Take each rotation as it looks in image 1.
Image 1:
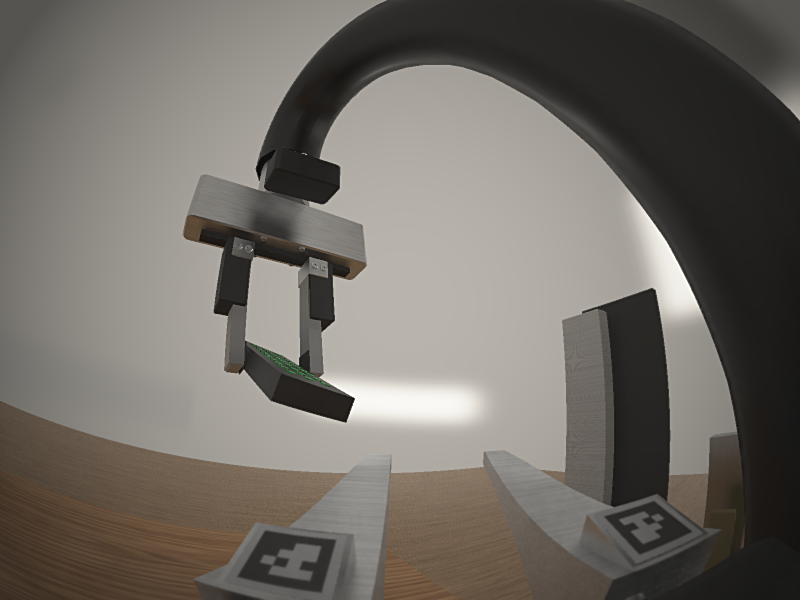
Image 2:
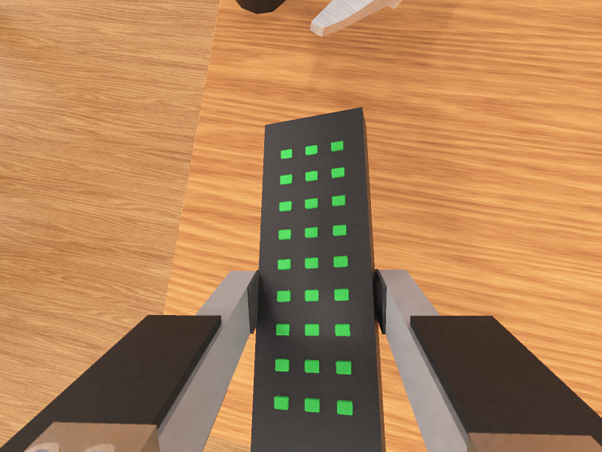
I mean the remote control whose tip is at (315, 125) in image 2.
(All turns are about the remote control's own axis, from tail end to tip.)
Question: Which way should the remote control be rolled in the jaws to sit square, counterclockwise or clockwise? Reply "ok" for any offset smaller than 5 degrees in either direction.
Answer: counterclockwise
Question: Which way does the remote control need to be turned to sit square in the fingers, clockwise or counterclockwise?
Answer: counterclockwise
